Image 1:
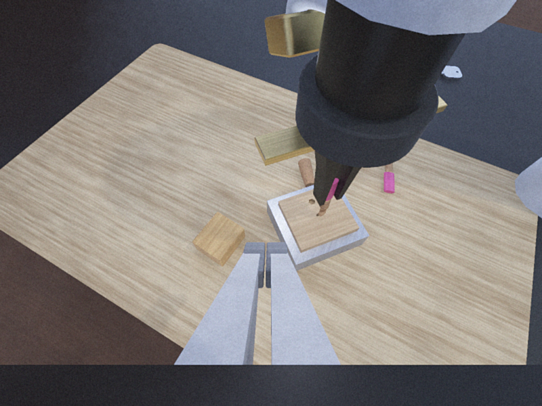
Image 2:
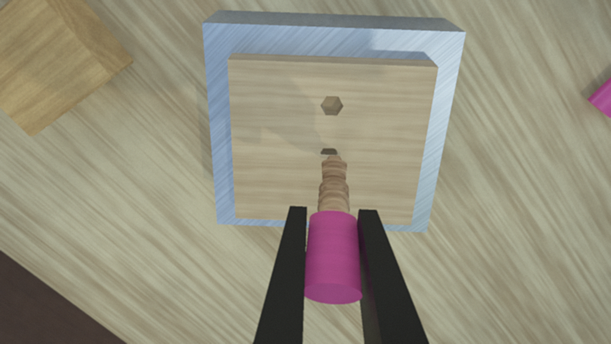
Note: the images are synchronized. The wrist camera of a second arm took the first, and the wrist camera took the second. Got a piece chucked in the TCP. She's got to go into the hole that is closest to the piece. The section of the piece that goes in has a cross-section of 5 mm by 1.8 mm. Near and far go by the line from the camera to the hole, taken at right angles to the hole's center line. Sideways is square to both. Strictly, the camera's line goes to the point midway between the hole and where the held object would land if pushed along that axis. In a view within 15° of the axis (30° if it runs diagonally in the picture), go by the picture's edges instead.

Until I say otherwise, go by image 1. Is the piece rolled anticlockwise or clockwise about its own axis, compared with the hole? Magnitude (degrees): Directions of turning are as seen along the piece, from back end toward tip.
1° clockwise
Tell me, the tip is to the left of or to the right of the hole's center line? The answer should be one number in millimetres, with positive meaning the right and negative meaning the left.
+3
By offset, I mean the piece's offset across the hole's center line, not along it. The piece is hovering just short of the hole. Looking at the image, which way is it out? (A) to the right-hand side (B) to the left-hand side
A
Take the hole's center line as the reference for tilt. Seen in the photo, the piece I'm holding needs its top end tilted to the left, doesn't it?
No
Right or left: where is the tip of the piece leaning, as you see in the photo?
right
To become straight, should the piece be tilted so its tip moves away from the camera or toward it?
It should be tilted so its tip moves toward the camera.
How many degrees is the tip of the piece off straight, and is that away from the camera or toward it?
2°, away from the camera
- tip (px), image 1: (321, 215)
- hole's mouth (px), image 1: (318, 214)
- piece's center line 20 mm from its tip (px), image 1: (324, 206)
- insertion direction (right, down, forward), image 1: [-0.01, 0.49, 0.87]
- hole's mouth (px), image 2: (329, 152)
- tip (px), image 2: (334, 157)
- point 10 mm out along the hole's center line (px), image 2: (329, 165)
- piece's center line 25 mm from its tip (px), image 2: (333, 196)
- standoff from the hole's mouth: 0 mm
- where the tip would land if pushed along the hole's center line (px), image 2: (334, 157)
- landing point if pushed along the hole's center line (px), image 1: (321, 215)
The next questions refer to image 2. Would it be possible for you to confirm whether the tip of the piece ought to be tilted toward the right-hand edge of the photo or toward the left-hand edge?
It ought to be tilted toward the left-hand edge.
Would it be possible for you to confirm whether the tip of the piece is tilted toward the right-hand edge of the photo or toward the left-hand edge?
It is tilted toward the right-hand edge.
